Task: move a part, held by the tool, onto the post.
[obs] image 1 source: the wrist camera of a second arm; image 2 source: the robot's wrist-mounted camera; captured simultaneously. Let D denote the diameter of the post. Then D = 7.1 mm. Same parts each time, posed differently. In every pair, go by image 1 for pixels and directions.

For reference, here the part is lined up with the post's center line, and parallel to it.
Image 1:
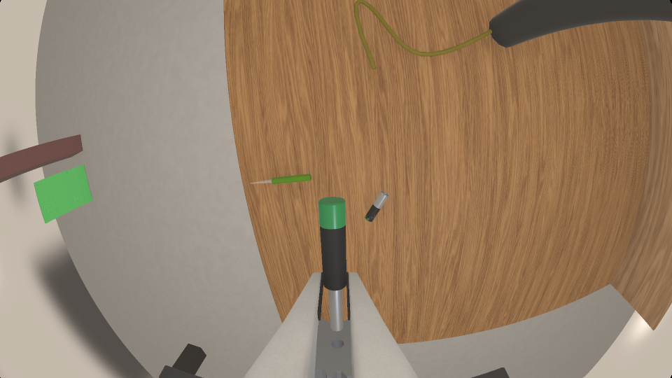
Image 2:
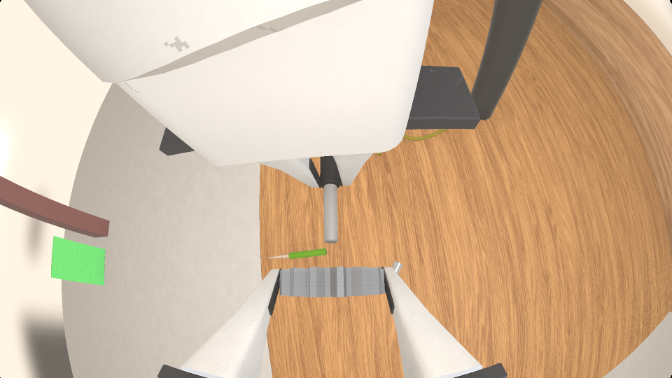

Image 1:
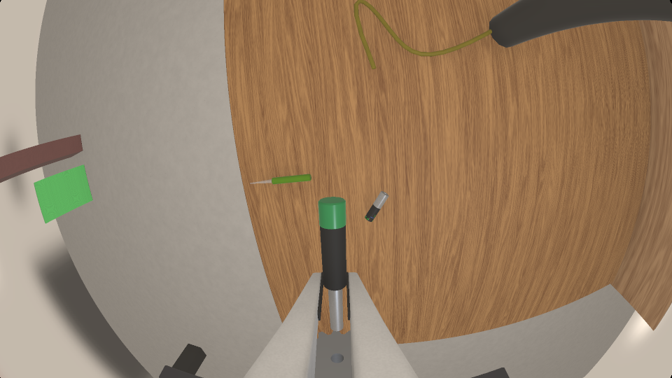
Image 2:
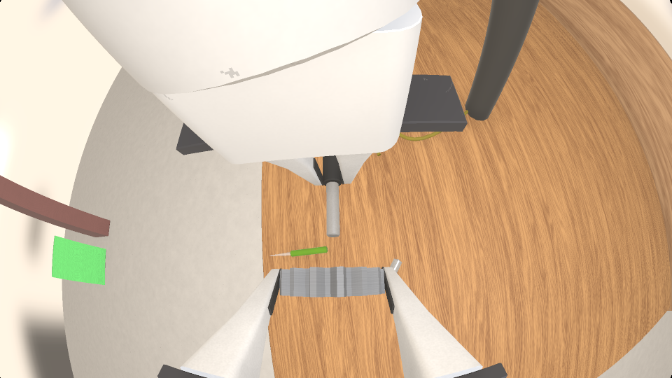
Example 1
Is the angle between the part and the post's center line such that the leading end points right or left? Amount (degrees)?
0.0°
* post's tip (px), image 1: [336, 327]

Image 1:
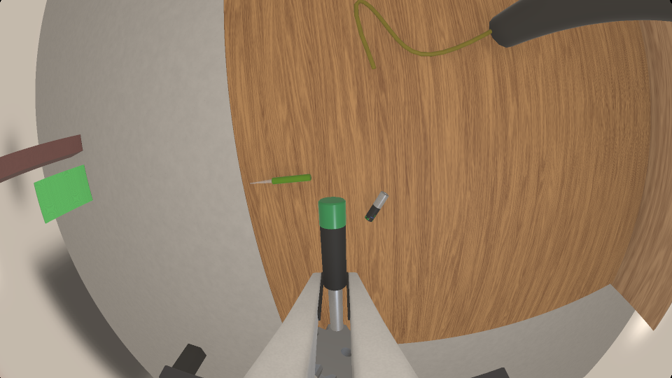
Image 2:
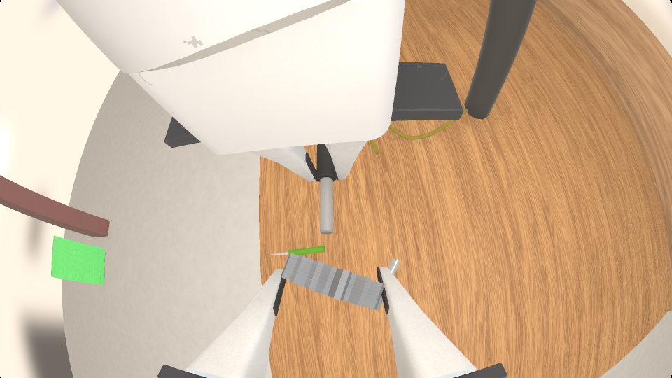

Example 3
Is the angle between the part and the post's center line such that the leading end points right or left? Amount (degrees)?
20.1° right
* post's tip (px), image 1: [336, 327]

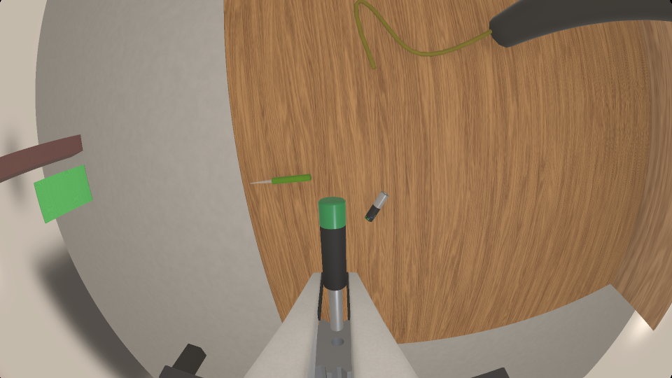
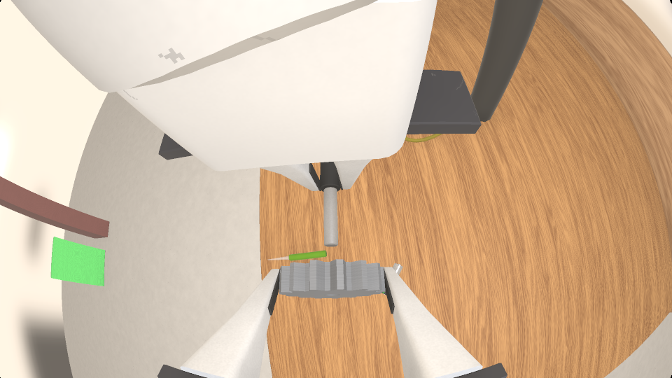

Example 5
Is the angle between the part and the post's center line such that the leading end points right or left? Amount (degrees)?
0.6° left
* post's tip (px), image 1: [336, 327]
